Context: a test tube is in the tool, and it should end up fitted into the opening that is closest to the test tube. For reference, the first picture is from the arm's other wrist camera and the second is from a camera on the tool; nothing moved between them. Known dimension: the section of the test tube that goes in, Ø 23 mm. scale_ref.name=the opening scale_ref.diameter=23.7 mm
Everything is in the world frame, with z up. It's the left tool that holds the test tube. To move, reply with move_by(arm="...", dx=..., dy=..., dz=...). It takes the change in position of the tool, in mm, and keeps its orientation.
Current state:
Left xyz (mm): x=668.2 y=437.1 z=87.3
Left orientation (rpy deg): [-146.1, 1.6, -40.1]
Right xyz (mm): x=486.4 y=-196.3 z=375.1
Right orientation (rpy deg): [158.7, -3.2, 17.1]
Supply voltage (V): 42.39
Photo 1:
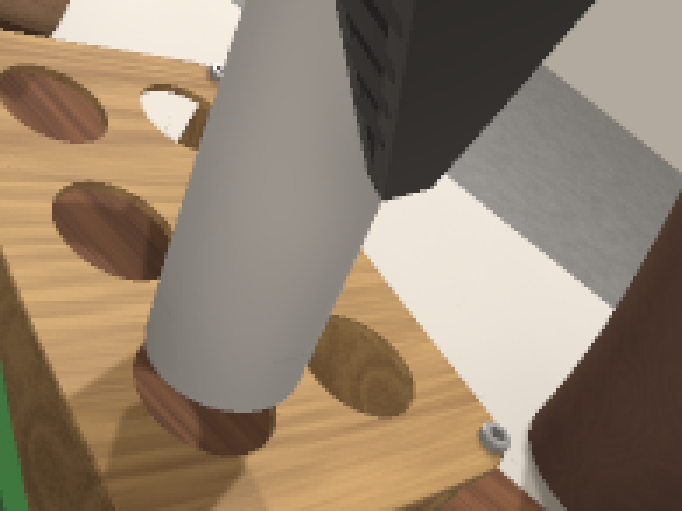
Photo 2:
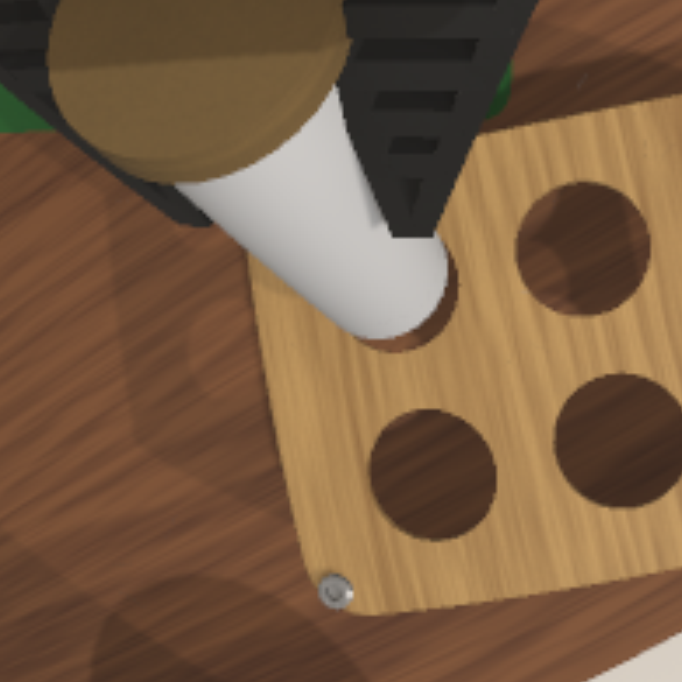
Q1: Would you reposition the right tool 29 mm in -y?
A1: move_by(arm="right", dx=0.0, dy=-29.0, dz=0.0)
